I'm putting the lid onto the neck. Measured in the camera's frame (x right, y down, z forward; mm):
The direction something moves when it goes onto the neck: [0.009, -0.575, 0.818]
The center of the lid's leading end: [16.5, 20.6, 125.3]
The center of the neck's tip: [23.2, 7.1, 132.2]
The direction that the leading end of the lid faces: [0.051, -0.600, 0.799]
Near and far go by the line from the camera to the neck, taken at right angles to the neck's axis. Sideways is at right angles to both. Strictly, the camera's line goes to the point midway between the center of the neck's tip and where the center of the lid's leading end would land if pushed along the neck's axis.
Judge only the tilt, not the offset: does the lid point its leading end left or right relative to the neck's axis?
Right

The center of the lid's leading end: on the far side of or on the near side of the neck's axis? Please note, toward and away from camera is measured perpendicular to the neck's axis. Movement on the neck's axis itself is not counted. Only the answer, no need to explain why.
Far side

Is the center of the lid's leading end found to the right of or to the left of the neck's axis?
Left

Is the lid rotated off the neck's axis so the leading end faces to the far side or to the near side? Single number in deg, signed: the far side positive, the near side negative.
-1
